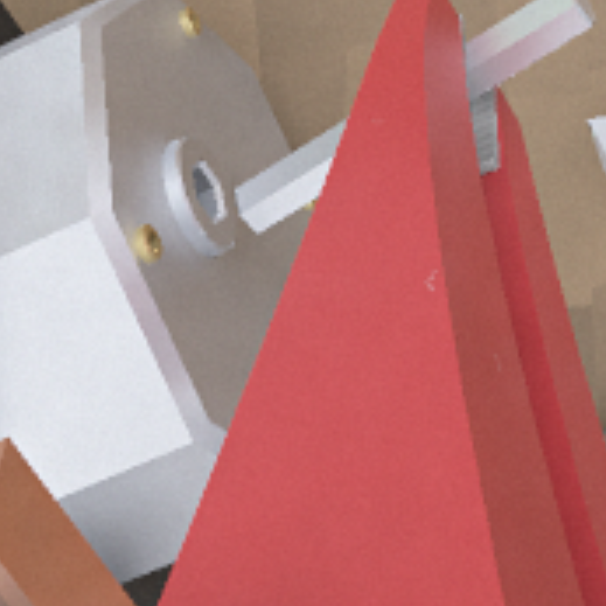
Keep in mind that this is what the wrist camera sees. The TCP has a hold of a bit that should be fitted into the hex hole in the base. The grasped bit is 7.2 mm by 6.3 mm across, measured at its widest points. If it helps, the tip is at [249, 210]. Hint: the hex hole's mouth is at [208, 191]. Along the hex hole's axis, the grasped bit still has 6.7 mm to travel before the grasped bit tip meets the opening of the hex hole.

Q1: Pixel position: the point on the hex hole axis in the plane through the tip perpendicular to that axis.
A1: [252, 172]

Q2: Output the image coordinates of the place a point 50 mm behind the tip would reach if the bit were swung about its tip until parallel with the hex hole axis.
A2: [598, 56]

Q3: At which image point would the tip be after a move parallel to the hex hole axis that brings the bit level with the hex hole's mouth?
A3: [204, 229]

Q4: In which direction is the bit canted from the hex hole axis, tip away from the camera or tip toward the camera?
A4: Away

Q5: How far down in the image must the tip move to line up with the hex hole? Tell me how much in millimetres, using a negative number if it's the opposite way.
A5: -4.3

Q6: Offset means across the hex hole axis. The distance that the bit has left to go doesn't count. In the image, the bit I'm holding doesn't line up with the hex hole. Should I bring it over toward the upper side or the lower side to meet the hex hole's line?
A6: upper

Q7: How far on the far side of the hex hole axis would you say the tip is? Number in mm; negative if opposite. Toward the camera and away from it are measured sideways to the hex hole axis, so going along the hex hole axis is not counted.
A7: -5.9

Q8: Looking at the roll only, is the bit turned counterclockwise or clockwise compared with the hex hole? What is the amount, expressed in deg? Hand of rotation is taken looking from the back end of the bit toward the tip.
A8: Can't tell exactly from this view: probably between 15° clockwise and 14° counterclockwise. I'd look again from closer, or from another side.

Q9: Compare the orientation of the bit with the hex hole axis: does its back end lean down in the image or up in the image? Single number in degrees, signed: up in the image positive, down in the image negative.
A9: 7

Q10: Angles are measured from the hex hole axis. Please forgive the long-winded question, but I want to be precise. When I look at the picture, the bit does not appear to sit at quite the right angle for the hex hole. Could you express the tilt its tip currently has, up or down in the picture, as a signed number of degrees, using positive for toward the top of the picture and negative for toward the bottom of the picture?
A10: -7°

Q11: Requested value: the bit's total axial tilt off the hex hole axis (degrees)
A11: 9°

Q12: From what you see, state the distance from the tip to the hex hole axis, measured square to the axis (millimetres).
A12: 7.3 mm
